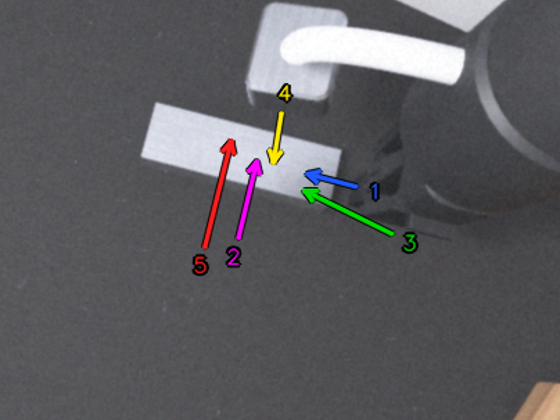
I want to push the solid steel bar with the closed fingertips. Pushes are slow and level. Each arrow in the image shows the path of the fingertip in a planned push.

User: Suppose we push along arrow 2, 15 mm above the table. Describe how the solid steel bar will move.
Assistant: It slides, and turns counterclockwise by about 10° (seen from above).
